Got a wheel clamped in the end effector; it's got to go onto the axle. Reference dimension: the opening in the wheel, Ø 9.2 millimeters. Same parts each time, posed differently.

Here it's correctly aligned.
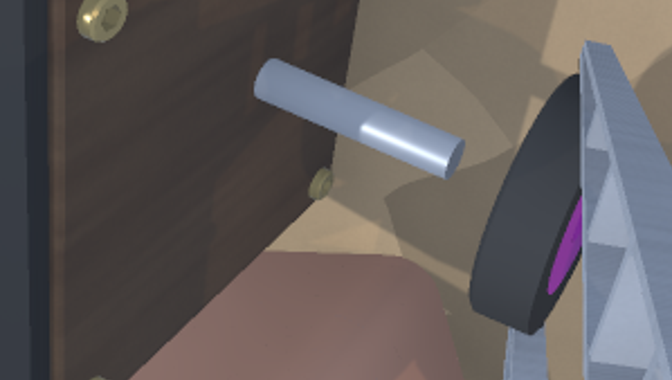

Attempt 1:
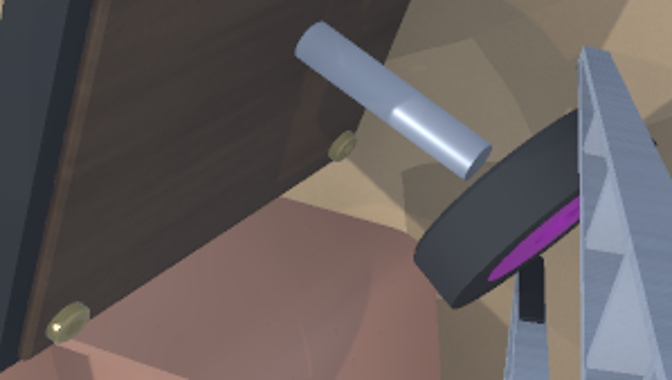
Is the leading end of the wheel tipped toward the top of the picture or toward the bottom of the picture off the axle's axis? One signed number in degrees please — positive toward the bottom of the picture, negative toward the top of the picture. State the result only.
-14

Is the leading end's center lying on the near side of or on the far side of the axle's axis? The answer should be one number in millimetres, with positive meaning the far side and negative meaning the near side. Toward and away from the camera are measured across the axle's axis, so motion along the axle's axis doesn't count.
3

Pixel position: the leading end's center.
(516, 177)

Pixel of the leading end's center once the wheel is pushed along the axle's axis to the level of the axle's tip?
(488, 156)

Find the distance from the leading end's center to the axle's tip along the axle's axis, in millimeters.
5 mm

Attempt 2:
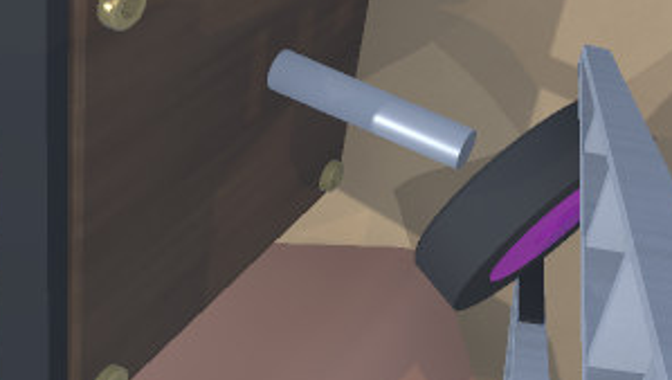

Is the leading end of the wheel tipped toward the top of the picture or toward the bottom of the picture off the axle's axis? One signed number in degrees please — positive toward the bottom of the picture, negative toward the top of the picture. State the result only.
-25

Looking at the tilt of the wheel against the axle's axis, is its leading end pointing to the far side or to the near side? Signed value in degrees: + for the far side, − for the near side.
2

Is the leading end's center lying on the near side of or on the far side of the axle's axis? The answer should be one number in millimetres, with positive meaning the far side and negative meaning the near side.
-1

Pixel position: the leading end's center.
(516, 176)

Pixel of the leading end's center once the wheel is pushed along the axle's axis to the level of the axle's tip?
(462, 153)

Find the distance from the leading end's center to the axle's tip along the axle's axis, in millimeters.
9 mm

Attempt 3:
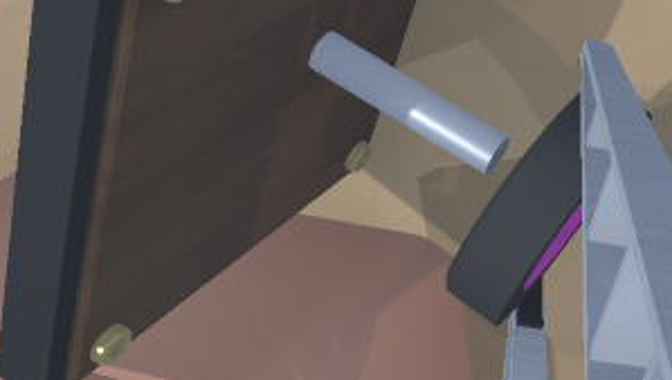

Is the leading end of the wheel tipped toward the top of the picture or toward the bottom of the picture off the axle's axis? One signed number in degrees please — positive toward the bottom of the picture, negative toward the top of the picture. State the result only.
-5

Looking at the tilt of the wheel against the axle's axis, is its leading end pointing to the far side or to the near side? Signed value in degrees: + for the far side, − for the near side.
-3

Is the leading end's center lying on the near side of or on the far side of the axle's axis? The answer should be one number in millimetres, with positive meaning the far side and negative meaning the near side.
-1

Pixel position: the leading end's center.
(524, 182)

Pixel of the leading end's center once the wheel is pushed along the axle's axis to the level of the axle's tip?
(492, 163)

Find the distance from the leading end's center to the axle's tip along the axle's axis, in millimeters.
6 mm

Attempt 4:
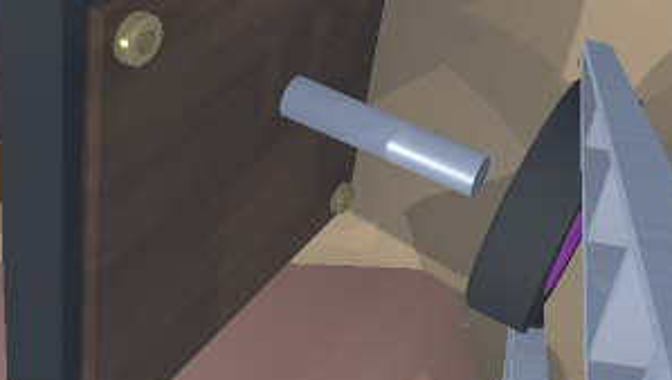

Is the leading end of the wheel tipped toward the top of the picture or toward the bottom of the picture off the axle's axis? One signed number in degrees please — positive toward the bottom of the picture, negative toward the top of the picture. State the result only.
-3

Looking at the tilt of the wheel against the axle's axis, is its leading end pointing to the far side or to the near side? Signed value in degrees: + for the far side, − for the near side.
-3

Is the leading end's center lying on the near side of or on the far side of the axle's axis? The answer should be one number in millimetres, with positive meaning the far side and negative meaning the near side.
-1

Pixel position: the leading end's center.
(527, 188)

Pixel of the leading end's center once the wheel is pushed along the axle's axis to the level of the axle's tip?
(482, 169)

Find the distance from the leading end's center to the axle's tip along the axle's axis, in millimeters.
8 mm
